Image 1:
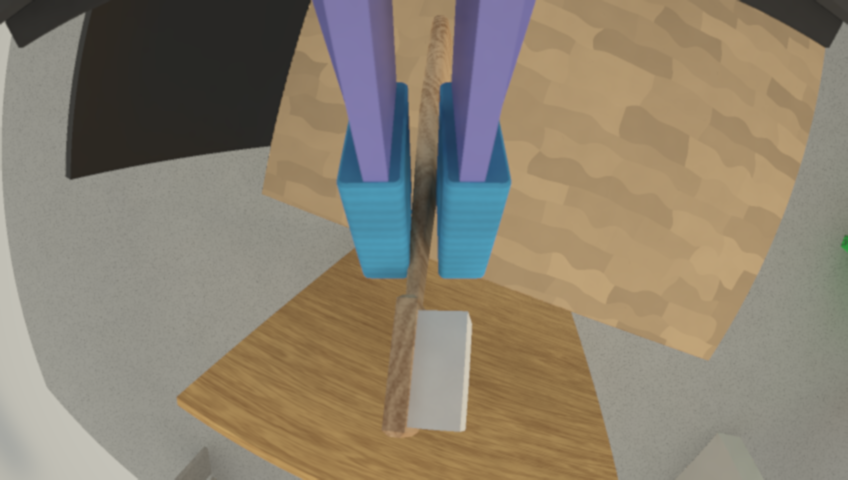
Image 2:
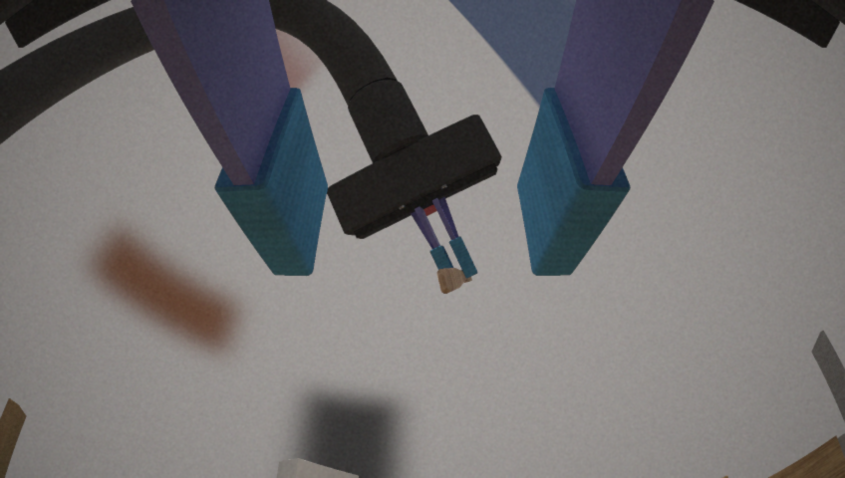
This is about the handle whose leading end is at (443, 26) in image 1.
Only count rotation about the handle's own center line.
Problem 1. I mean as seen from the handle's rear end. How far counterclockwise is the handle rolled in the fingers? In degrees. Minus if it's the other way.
11

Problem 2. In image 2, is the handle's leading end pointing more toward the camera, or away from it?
Toward

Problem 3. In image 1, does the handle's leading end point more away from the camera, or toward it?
Away
